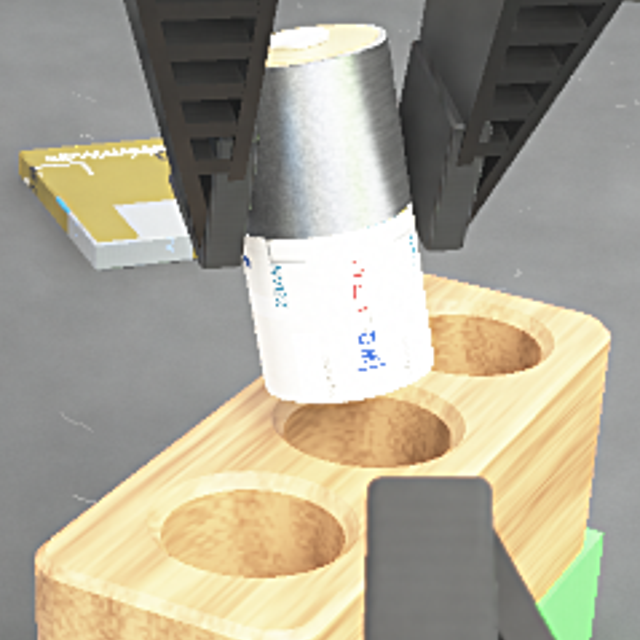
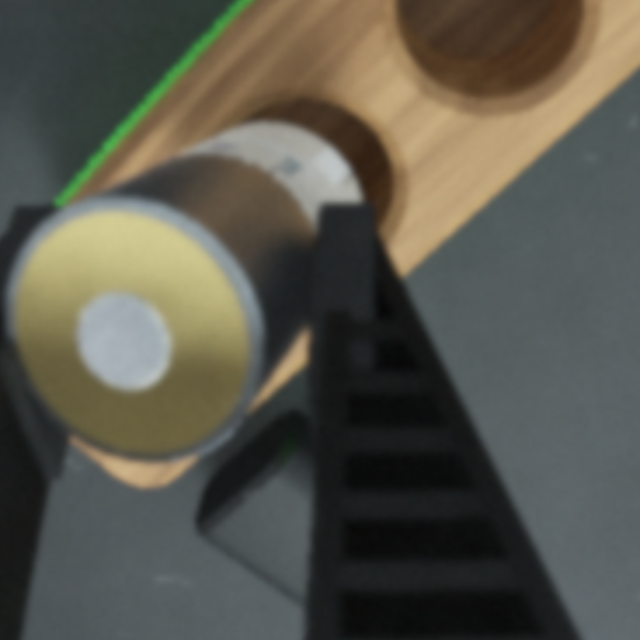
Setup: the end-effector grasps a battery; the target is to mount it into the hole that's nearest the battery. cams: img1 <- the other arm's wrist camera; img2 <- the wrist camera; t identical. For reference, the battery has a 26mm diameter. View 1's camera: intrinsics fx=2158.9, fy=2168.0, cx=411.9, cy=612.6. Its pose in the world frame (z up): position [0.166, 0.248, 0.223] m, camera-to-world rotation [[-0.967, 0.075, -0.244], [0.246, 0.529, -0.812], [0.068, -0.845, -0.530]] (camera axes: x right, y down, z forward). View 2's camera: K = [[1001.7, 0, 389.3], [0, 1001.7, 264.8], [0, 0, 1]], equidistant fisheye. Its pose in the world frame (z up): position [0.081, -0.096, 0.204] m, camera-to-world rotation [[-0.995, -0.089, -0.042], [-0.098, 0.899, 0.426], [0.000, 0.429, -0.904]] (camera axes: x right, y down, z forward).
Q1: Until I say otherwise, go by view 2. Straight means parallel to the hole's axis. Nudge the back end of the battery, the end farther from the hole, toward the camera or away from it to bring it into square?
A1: Away from it
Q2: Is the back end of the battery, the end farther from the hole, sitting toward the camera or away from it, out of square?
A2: Toward the camera
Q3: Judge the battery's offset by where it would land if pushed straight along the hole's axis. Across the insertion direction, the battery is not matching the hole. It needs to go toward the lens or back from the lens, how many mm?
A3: Toward the lens, 1 mm.
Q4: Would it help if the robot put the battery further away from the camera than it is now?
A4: No
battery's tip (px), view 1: x=349, y=373
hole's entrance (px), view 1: x=368, y=421
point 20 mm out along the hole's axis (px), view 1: x=376, y=302
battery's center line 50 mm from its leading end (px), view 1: x=297, y=44
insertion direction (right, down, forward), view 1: [-0.07, 0.85, 0.53]
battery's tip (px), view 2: x=271, y=216
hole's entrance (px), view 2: x=303, y=189
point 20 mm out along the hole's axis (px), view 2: x=291, y=246
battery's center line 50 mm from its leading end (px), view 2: x=126, y=337
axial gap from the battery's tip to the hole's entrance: 9 mm
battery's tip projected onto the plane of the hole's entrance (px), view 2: x=277, y=192
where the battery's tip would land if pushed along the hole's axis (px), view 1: x=346, y=425
